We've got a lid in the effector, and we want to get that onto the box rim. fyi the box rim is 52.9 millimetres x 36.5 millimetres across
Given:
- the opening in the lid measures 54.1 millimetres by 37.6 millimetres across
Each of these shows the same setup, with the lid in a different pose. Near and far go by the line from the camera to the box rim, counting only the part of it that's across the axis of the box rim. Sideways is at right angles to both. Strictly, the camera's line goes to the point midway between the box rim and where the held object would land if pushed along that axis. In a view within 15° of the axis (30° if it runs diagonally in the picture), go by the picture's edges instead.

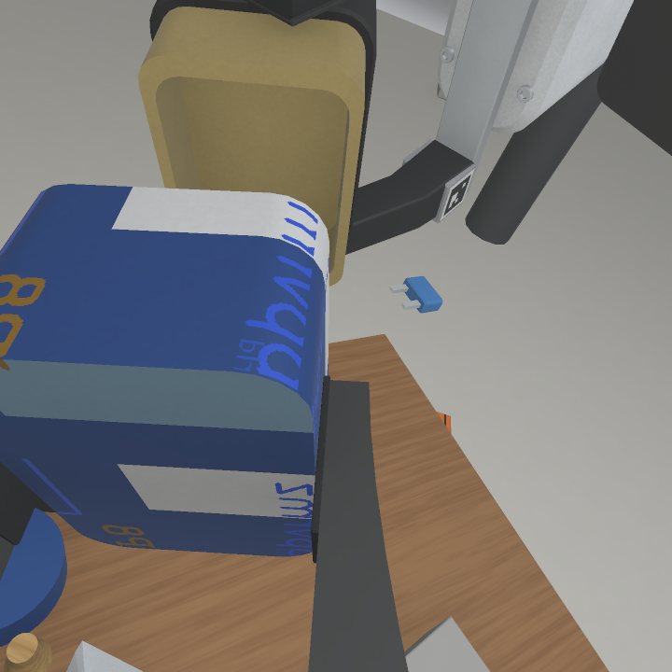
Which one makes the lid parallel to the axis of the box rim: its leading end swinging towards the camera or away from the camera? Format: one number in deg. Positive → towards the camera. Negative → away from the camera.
+5

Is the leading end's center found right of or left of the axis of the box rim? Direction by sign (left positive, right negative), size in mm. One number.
+4.1

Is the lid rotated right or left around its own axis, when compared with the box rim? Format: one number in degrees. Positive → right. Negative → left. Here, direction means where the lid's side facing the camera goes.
-4

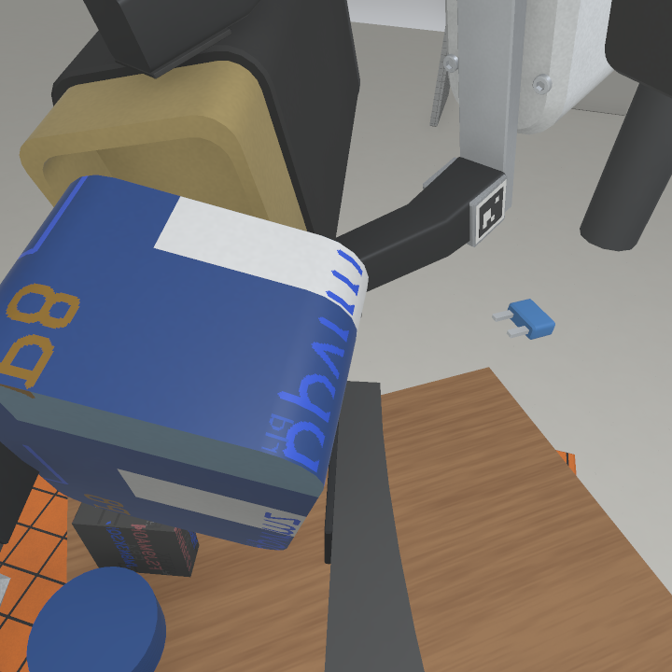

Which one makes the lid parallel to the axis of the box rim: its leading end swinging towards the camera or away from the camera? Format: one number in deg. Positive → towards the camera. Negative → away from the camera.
-6

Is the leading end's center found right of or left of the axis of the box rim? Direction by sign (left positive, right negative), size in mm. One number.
-9.4

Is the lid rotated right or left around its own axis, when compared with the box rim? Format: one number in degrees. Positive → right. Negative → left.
+23

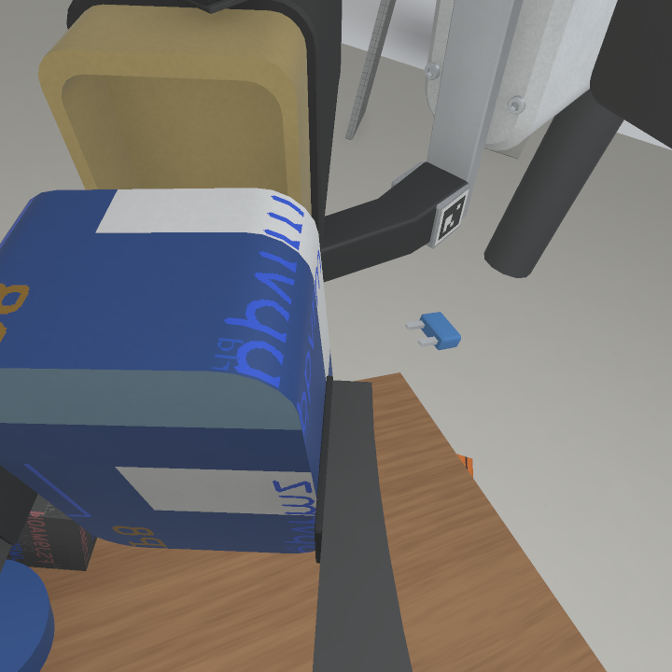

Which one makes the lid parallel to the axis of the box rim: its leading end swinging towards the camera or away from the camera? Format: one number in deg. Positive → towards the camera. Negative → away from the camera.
0

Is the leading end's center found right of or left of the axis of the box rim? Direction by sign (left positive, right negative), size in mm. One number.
-7.4

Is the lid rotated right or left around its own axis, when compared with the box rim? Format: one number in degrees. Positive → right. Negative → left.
-4

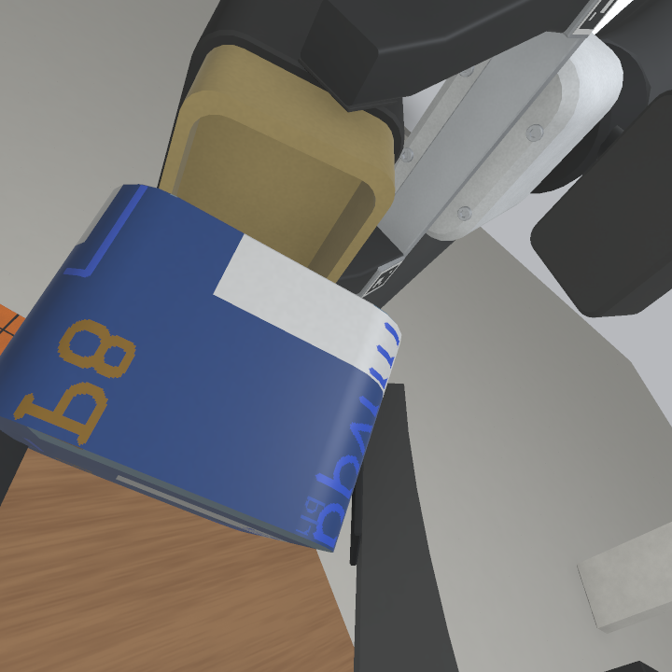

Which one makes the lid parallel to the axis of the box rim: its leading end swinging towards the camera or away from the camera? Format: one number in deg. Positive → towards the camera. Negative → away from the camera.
-17

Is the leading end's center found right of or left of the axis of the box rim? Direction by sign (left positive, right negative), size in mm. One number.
+0.4

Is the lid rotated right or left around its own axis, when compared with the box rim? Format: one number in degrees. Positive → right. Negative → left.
+1

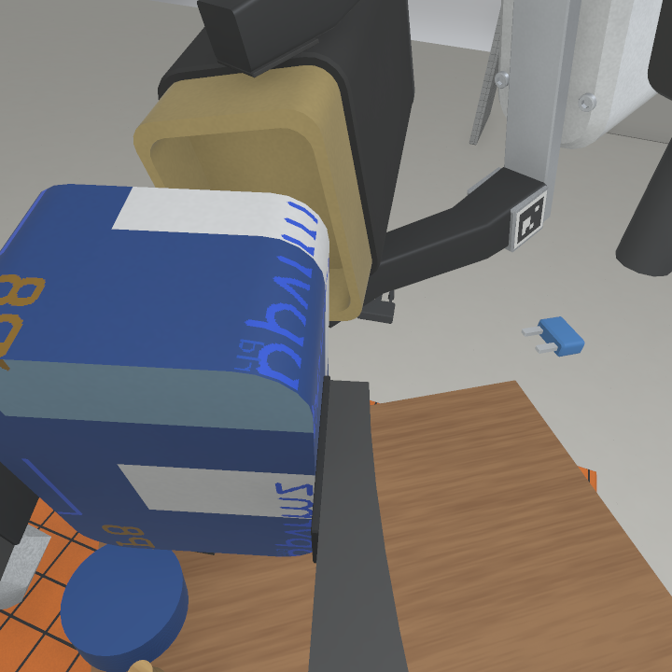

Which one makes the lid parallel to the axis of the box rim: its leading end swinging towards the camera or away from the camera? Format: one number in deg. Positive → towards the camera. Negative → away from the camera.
+4

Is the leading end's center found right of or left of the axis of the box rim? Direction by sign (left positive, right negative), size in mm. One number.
+1.8

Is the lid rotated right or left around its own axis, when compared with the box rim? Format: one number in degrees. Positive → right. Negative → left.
+12

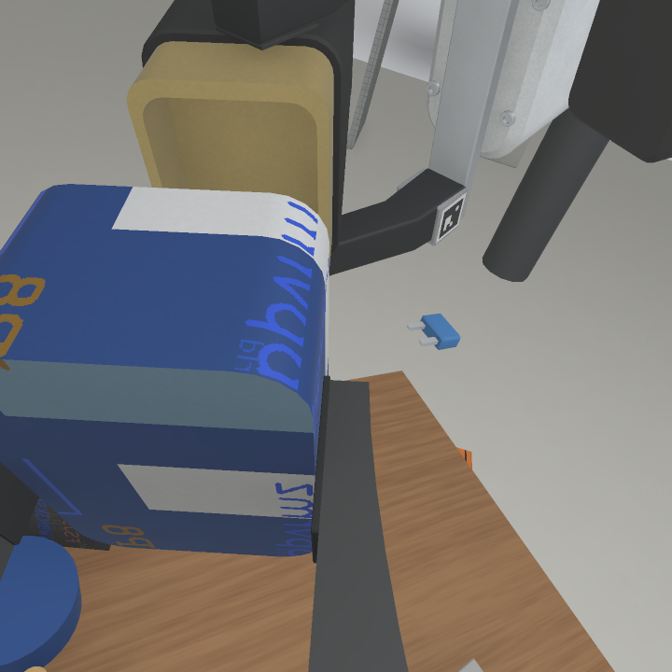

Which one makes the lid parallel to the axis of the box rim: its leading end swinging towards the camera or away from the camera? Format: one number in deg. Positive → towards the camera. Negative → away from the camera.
0

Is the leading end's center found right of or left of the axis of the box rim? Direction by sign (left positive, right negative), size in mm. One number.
0.0

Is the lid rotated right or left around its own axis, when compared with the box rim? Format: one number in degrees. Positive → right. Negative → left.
0

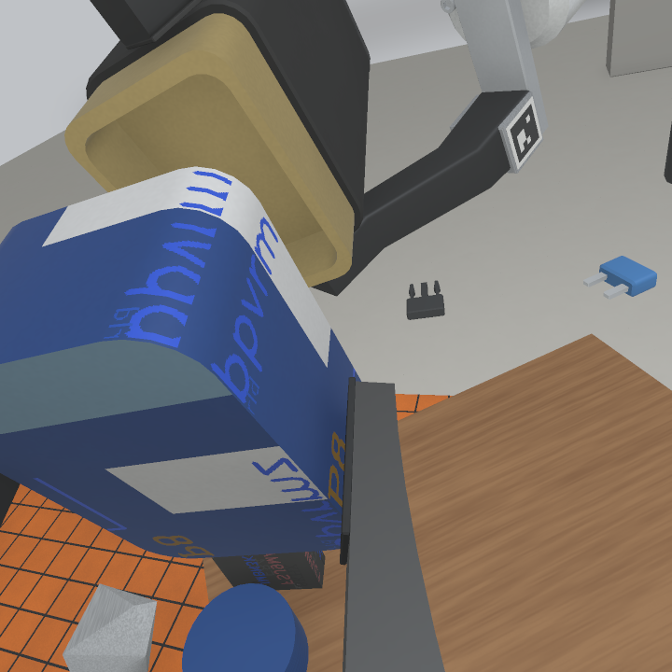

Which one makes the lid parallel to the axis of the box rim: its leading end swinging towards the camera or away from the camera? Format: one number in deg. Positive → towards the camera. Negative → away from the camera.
0

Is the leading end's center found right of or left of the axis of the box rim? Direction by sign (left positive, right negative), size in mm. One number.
-4.4

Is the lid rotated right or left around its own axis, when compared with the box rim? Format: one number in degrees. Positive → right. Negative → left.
+7

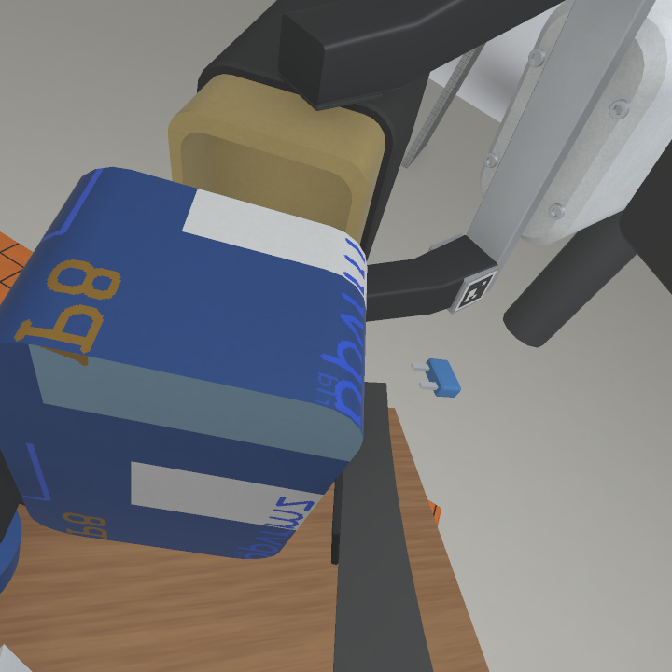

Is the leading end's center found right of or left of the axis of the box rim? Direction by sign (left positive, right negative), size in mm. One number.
+1.1

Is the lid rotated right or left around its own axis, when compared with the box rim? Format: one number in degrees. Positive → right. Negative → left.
+8
